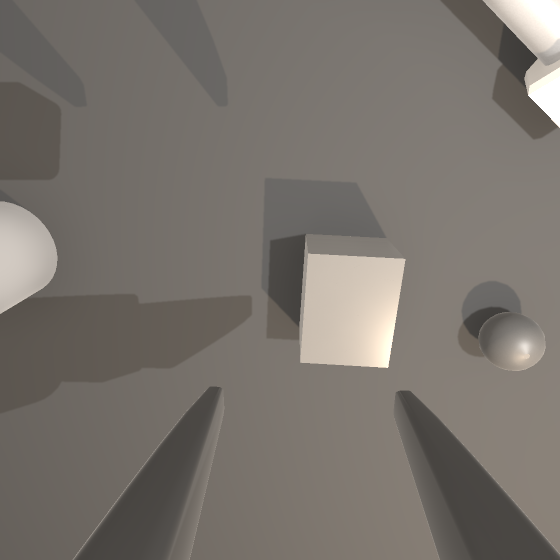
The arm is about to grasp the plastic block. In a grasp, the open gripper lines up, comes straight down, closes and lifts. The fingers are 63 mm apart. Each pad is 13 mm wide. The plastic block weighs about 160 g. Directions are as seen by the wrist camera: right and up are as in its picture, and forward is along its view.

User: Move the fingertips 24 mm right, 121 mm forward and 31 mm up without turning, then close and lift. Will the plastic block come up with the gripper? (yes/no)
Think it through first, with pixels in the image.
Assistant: Open fingertips: (283, 299) and (377, 300)
Their height above the table: 13 mm
Way in: a finger hits the plastic block at (395, 315).
Answer: no

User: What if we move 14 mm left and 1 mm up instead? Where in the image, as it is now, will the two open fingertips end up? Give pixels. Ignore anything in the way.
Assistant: (185, 395) and (355, 399)

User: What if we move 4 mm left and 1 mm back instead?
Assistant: (212, 399) and (384, 403)

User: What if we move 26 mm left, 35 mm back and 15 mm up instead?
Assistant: (116, 383) and (338, 387)

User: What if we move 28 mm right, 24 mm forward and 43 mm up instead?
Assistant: (296, 282) and (443, 283)
